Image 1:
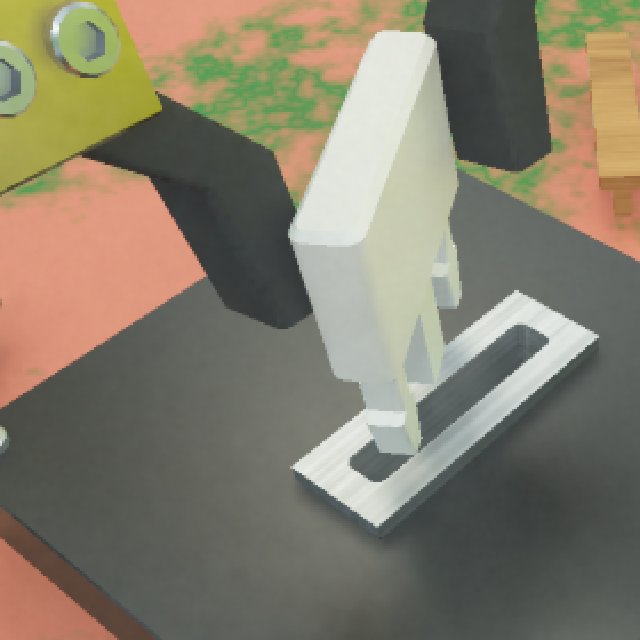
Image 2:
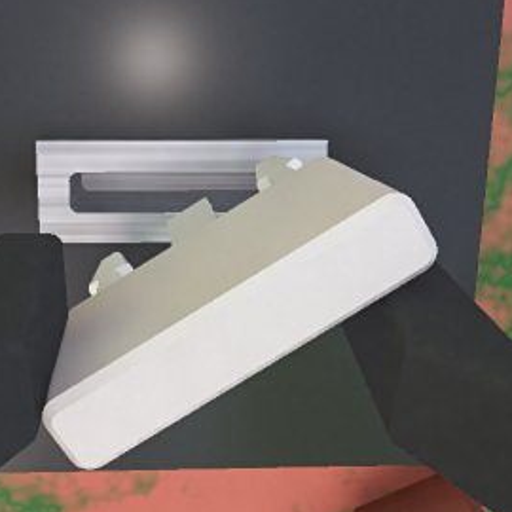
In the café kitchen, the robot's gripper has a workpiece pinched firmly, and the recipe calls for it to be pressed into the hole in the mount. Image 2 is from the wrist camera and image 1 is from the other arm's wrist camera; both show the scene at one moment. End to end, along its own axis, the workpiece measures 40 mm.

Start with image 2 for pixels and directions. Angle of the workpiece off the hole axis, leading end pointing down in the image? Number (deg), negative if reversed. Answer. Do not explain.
0
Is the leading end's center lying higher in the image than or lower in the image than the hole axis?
Lower
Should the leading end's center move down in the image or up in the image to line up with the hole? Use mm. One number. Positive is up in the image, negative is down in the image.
4
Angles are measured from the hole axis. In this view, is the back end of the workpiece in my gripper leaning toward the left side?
No
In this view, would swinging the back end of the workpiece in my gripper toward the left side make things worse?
No
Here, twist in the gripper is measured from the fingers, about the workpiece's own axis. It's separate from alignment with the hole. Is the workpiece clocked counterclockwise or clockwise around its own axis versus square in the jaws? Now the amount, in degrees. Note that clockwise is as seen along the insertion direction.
Counterclockwise, 32 degrees
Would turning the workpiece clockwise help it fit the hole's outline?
Yes.
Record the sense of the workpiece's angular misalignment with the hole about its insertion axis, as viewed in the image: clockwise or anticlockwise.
anticlockwise
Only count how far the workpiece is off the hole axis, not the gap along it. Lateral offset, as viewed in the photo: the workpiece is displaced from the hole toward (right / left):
Right
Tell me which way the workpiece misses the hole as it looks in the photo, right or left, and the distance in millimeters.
Right, 2 millimeters
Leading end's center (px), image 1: (422, 367)
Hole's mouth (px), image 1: (453, 398)
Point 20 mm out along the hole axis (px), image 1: (435, 291)
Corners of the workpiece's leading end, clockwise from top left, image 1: (427, 289), (462, 291), (416, 455), (377, 452)
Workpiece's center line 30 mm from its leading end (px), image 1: (382, 193)
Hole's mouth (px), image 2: (182, 192)
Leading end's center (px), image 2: (194, 222)
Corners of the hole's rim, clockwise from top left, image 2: (68, 172), (295, 171), (294, 211), (69, 213)
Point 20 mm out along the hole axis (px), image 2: (189, 226)
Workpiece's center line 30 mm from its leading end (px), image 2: (224, 297)
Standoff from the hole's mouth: 5 mm
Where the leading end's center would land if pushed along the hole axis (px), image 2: (192, 213)
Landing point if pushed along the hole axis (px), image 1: (427, 393)
